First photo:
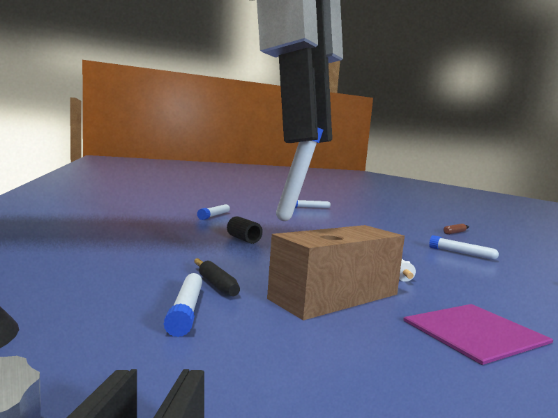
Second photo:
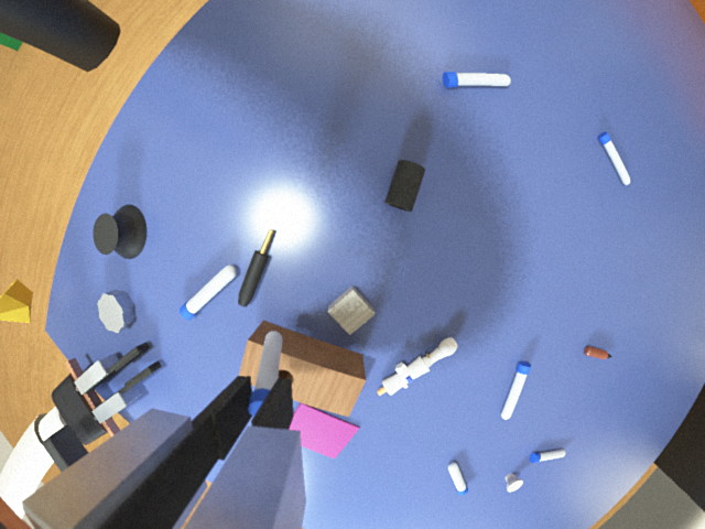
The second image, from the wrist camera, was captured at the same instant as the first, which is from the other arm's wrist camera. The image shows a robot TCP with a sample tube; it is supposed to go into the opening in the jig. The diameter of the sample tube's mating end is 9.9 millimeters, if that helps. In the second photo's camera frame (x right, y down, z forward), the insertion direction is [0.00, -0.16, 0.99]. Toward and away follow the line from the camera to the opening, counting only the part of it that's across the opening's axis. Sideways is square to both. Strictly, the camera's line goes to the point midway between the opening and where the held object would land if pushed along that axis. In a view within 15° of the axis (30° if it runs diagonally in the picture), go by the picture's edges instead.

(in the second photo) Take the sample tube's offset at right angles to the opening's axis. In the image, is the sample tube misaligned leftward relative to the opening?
Yes
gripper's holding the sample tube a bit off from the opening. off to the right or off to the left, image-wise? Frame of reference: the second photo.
to the left
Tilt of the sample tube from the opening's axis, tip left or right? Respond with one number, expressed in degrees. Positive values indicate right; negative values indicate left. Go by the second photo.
-11
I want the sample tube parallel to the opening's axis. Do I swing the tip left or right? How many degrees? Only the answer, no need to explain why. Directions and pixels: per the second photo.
right, 11 degrees
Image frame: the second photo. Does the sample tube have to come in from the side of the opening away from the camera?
No
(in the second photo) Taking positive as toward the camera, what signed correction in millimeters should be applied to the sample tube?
-27.8 mm
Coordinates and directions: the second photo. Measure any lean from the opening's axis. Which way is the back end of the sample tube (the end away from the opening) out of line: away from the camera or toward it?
Away from the camera
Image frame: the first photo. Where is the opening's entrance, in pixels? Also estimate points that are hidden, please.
(331,236)
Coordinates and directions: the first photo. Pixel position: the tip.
(281,220)
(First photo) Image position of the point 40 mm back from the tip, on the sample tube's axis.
(303,156)
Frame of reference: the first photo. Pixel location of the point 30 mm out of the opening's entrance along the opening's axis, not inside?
(336,183)
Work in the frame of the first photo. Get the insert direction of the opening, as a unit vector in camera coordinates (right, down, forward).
[-0.08, 0.98, 0.16]
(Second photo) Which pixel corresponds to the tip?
(274,334)
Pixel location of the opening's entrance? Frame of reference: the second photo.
(283,378)
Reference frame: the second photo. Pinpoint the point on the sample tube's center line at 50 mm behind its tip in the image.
(264,397)
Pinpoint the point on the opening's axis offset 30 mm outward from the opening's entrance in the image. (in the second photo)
(273,406)
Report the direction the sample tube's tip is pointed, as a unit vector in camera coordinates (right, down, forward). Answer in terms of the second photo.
[-0.11, -0.37, 0.92]
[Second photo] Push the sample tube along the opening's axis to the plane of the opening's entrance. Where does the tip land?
(276,332)
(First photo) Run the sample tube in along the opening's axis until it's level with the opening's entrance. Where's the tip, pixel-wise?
(281,227)
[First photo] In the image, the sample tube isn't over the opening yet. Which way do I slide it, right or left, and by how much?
Right, 29.2 mm
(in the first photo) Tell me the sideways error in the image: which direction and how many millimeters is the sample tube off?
Left, 29.2 mm
